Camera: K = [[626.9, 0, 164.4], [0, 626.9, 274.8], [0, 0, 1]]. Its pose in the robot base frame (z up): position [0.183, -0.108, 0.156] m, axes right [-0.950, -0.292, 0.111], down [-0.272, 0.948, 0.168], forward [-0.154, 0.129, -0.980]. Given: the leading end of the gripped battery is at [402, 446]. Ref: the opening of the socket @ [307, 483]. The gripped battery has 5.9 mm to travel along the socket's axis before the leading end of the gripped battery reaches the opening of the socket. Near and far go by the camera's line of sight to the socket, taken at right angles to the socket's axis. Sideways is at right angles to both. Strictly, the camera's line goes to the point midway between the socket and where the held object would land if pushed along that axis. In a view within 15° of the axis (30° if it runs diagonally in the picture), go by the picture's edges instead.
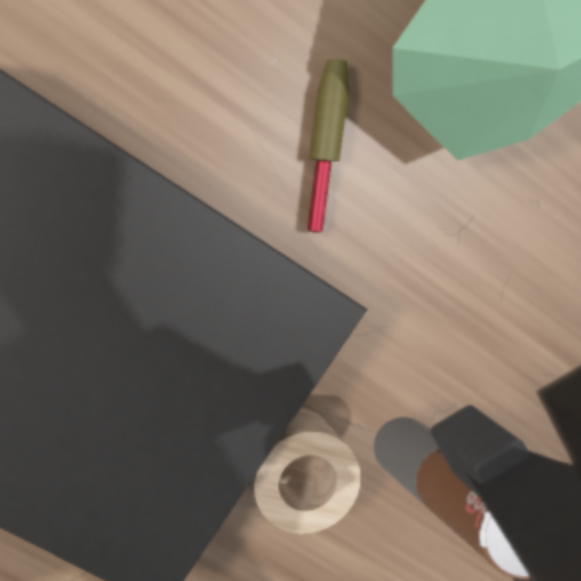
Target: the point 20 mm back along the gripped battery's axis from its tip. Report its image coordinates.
[440, 473]

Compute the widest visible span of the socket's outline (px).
60

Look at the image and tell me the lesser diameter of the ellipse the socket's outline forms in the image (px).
54

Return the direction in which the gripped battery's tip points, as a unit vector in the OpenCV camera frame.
[-0.01, -0.01, 1.00]

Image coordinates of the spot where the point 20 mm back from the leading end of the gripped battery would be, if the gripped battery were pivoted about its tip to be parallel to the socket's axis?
[449, 488]

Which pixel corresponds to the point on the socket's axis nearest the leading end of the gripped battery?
[316, 495]

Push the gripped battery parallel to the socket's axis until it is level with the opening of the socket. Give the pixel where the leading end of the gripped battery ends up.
[391, 435]

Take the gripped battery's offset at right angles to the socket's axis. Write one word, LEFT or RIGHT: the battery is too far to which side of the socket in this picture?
RIGHT

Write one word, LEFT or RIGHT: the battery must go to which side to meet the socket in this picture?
LEFT

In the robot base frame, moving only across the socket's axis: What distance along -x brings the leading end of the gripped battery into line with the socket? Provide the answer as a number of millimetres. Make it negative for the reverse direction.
-16.6

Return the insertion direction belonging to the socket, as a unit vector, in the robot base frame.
[0.00, 0.00, -1.00]

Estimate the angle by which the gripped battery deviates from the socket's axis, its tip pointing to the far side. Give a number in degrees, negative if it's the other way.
10
